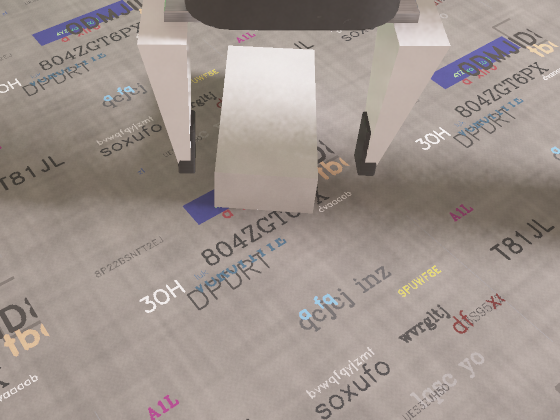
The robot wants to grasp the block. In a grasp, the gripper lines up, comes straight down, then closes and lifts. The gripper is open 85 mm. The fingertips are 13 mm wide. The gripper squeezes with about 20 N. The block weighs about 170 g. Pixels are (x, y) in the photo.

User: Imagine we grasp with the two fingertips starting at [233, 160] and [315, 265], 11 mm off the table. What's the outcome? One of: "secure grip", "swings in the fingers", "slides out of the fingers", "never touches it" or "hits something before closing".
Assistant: hits something before closing
